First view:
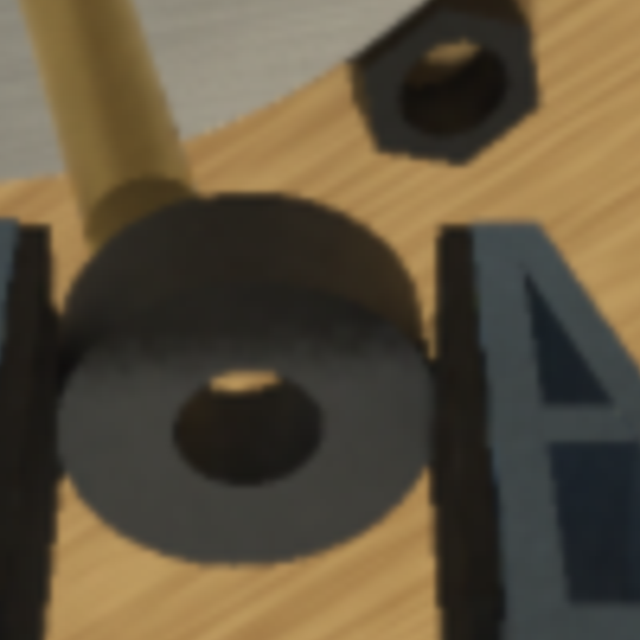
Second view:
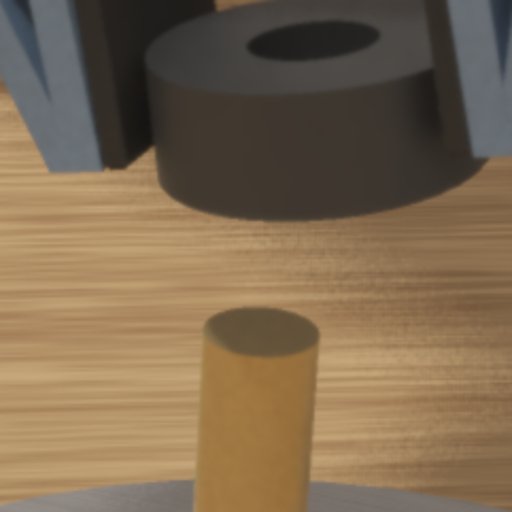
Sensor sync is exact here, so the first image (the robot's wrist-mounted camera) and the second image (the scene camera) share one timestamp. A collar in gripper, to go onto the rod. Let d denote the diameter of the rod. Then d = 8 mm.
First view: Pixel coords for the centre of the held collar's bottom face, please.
(240, 334)
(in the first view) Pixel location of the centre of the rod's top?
(145, 226)
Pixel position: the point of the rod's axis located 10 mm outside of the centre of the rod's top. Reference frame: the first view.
(176, 325)
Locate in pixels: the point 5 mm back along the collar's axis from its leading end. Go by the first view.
(245, 388)
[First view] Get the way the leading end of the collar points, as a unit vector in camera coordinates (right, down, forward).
[-0.06, -0.59, 0.81]
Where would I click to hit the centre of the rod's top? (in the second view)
(261, 331)
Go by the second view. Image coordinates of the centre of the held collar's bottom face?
(324, 165)
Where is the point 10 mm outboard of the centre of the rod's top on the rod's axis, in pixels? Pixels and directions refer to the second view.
(269, 197)
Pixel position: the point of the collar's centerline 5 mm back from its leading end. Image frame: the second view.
(318, 93)
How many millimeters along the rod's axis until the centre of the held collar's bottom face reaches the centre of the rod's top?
12.7 mm
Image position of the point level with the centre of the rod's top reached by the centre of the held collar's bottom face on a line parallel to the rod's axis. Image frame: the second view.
(312, 337)
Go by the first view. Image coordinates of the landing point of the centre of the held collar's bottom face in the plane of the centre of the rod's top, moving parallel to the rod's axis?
(197, 208)
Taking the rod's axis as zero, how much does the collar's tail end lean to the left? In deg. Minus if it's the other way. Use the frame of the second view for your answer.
8
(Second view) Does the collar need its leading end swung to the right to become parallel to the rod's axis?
No
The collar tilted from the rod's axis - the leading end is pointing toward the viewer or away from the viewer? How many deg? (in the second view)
Toward, 4°
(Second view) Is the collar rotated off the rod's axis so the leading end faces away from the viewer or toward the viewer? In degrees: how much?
Toward, 4°
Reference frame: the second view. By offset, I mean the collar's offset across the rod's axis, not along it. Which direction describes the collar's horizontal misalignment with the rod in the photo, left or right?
Right
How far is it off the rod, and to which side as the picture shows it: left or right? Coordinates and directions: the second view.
3.5 mm to the right
